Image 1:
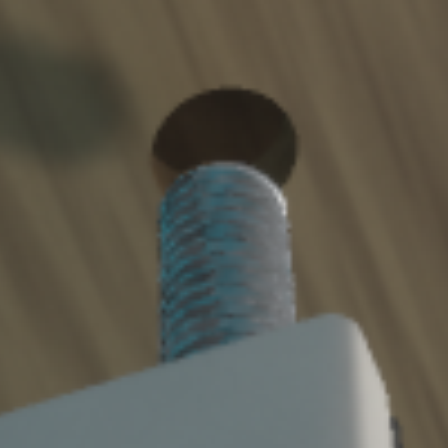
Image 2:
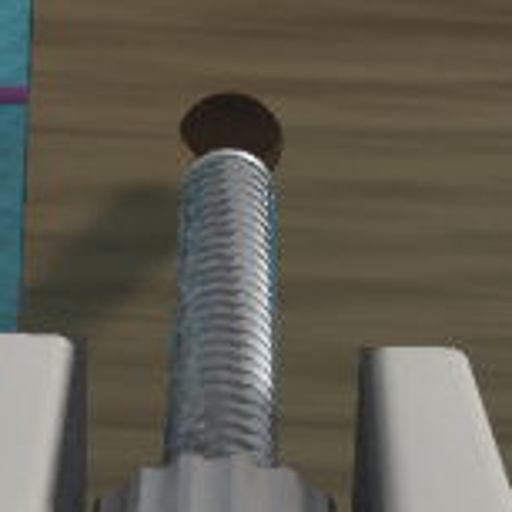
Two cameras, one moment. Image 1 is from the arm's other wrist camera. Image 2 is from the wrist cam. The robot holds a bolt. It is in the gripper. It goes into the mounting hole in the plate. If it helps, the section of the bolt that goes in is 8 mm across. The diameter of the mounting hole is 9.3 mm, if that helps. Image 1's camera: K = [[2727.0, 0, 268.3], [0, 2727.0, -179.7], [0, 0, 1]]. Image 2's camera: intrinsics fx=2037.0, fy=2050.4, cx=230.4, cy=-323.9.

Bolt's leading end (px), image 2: (227, 186)
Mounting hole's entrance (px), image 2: (229, 142)
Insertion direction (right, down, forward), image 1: [-0.16, -0.40, 0.90]
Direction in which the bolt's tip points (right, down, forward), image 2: [0.02, -0.32, 0.95]
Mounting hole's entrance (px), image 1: (224, 153)
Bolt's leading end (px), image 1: (222, 212)
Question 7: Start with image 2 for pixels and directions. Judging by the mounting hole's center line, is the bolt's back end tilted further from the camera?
Yes
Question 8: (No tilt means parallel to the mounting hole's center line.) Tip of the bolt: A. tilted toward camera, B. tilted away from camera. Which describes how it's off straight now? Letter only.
A
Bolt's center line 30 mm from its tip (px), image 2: (220, 424)
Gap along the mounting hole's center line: 6 mm
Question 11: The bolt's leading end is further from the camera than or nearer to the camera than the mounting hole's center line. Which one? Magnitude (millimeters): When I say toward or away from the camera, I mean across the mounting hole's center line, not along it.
Further, 1 mm
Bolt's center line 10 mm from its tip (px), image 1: (226, 313)
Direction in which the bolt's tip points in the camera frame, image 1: [-0.04, -0.44, 0.90]
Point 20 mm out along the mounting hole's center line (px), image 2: (226, 250)
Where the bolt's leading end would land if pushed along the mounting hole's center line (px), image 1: (207, 159)
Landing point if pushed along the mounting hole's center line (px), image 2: (228, 155)
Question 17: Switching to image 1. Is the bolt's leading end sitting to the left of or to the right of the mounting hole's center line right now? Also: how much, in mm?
Left, 1 mm
